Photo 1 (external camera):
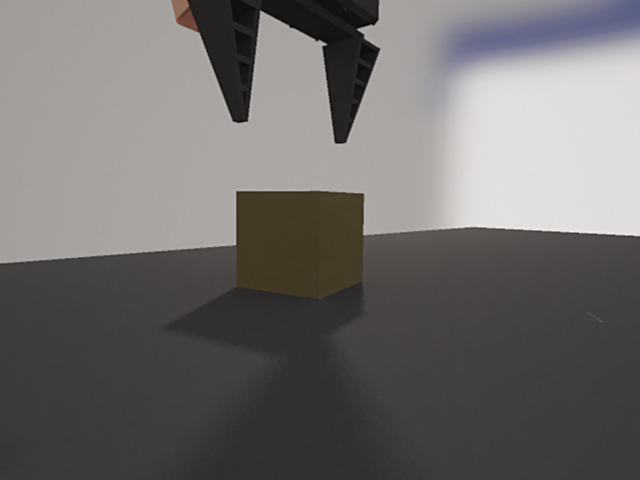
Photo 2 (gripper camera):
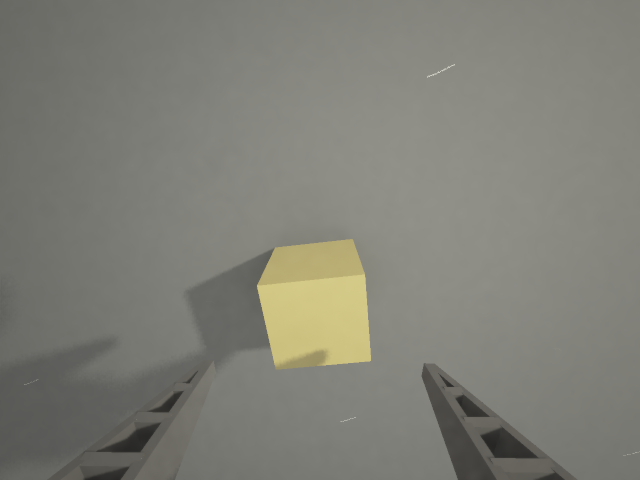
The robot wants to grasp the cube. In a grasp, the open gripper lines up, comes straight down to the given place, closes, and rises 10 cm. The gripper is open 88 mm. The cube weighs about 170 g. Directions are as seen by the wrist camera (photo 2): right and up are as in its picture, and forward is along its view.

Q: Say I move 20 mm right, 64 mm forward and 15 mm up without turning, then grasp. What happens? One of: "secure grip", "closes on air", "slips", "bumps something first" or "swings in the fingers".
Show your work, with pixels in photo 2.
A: Open fingertips: [282, 297] and [414, 299]
Their height above the table: 27 mm
Way in: a finger hits the cube at [275, 330].
Answer: bumps something first
